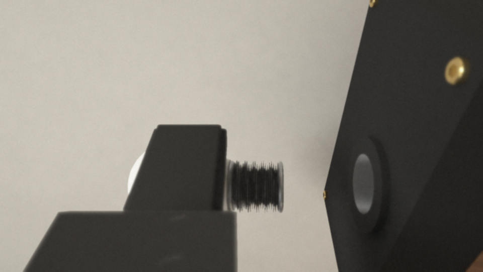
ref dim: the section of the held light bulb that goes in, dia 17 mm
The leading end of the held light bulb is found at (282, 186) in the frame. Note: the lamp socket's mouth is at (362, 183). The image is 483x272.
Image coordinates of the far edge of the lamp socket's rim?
(352, 183)
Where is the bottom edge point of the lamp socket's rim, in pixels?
(362, 213)
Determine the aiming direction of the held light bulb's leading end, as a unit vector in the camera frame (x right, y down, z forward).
[1.00, 0.01, -0.08]
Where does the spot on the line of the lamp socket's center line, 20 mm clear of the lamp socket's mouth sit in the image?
(297, 180)
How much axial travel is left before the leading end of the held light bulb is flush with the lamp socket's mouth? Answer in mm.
24 mm
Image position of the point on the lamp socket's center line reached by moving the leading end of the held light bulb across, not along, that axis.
(283, 179)
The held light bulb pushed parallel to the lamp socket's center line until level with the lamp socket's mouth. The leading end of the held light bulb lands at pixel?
(359, 190)
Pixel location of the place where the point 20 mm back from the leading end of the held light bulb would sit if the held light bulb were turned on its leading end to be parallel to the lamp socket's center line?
(220, 183)
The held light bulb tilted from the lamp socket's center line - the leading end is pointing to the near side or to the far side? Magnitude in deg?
Near side, 2.1°
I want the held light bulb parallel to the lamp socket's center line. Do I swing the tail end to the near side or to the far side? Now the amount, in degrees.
Near side, 2.1°
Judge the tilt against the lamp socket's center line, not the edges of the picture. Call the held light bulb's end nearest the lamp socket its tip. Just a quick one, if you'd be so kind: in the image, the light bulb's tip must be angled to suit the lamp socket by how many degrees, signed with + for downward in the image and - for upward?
+1.7°
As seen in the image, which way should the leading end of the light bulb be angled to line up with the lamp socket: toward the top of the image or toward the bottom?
bottom
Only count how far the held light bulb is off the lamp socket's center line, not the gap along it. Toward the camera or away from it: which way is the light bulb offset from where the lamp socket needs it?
Away
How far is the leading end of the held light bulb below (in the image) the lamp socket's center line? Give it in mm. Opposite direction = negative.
2
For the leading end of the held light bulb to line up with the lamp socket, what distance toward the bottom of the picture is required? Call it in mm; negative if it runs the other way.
-2
